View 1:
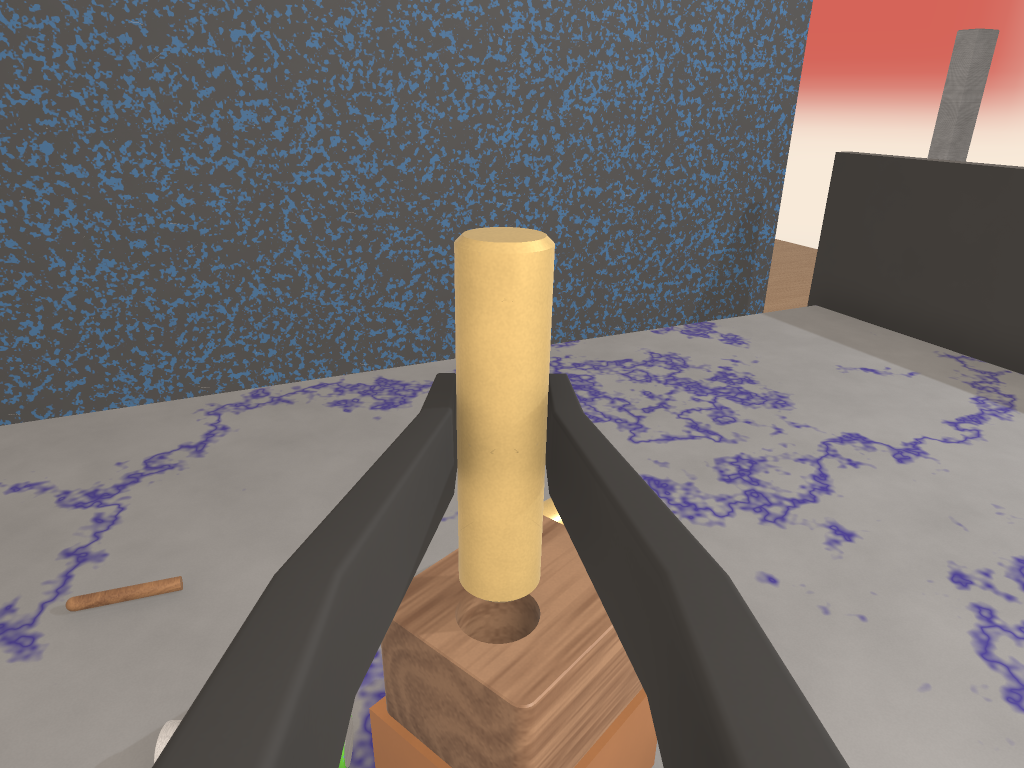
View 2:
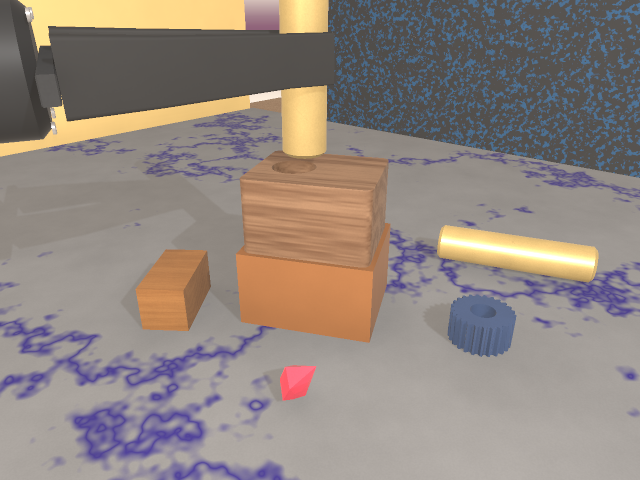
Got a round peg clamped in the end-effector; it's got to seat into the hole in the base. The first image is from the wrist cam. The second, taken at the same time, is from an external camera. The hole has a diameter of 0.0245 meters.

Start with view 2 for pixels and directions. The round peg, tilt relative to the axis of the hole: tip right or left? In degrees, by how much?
left, 0.4°
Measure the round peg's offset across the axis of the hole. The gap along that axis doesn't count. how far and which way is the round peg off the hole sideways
6 mm right
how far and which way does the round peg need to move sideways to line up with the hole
6 mm left
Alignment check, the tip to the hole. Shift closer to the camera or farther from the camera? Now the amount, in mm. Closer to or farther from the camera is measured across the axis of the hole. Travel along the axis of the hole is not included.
closer, 2 mm
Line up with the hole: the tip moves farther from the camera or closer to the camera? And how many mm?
closer, 2 mm
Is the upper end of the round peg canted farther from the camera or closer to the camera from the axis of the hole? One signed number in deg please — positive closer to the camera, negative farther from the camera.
0.6
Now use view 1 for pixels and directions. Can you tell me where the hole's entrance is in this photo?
(497, 612)
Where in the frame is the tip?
(499, 579)
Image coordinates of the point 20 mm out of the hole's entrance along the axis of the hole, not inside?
(497, 555)
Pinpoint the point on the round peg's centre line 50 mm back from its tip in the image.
(501, 426)
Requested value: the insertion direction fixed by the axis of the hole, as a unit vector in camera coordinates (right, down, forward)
[0.00, 0.92, 0.40]
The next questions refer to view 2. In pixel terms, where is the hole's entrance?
(294, 166)
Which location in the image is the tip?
(304, 153)
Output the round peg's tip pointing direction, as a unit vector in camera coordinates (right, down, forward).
[-0.01, 0.90, 0.43]
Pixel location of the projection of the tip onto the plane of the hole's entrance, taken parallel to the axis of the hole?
(304, 165)
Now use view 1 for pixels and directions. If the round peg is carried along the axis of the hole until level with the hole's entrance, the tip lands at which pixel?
(499, 598)
